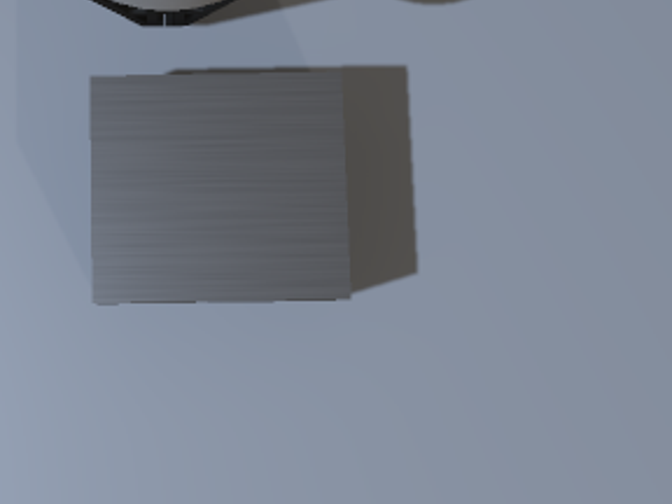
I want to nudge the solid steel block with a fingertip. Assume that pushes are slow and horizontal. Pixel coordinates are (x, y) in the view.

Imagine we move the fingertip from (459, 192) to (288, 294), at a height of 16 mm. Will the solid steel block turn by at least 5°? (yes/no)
yes
